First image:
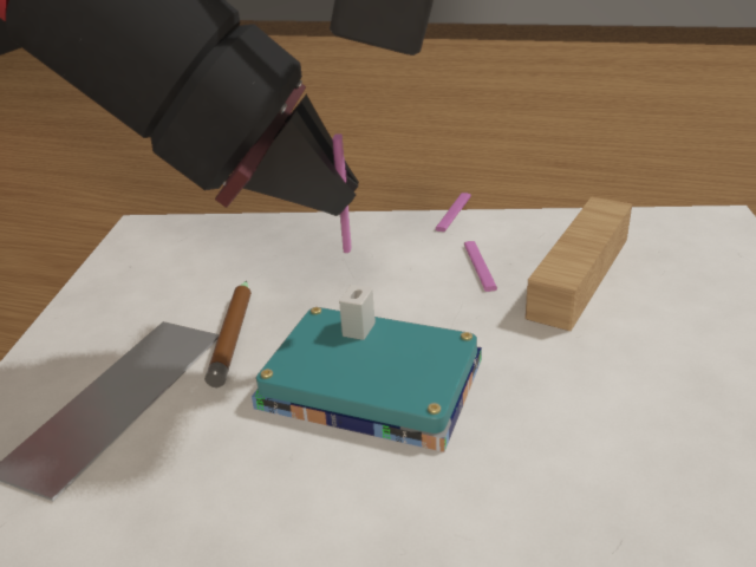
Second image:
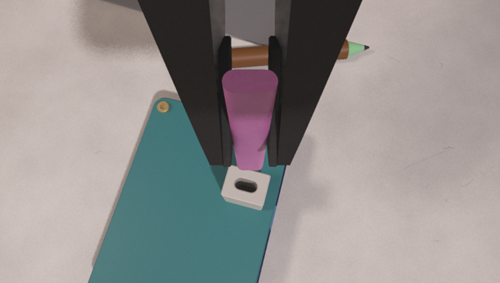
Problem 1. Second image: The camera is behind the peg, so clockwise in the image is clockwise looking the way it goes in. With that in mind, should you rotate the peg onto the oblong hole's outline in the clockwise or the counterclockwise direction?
Rotate it in the clockwise direction.
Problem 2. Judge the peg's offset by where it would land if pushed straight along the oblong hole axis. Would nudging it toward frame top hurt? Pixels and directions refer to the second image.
Yes
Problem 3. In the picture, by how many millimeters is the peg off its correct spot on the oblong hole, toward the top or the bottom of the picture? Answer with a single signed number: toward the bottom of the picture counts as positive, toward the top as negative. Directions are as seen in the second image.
-2.7 mm
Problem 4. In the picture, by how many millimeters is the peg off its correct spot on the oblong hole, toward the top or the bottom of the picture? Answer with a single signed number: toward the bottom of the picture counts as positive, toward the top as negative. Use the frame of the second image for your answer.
-2.7 mm
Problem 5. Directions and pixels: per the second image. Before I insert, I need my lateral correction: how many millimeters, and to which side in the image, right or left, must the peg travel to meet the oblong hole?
1.6 mm, left
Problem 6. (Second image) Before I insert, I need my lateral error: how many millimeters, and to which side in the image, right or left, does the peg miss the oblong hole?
1.6 mm, right
